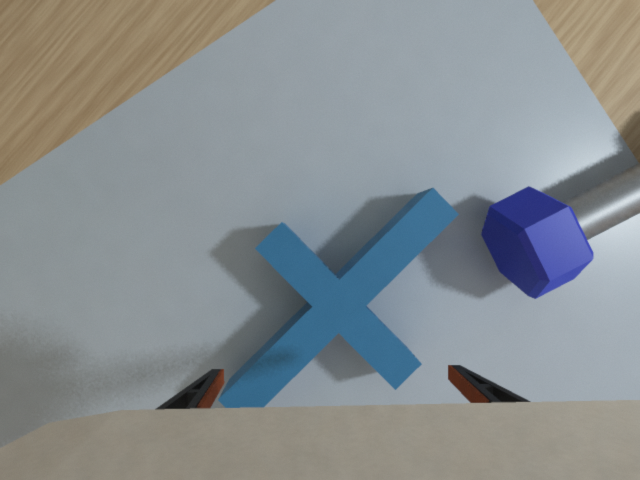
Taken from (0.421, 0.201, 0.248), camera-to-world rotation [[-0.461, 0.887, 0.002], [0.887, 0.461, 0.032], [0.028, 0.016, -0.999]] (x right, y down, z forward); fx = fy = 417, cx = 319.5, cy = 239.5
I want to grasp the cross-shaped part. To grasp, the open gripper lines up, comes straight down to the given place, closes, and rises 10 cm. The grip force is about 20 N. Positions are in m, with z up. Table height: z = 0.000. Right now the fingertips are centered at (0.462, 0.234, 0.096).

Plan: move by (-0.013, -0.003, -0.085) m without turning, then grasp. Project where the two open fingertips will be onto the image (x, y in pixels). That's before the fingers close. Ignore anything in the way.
(260, 302) and (404, 300)

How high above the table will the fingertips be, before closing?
0.011 m

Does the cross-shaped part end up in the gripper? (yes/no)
yes
